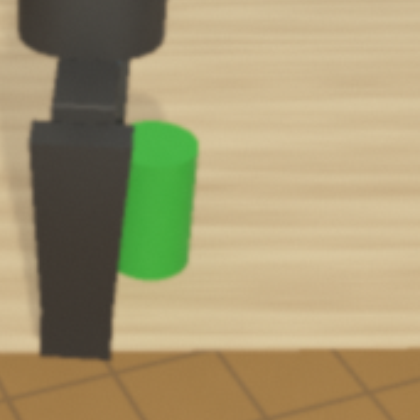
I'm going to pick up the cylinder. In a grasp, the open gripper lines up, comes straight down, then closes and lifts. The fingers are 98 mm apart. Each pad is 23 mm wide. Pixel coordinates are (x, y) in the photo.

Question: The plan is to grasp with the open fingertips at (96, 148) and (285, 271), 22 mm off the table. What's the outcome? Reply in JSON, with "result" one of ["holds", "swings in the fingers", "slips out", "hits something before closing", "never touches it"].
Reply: {"result": "holds"}
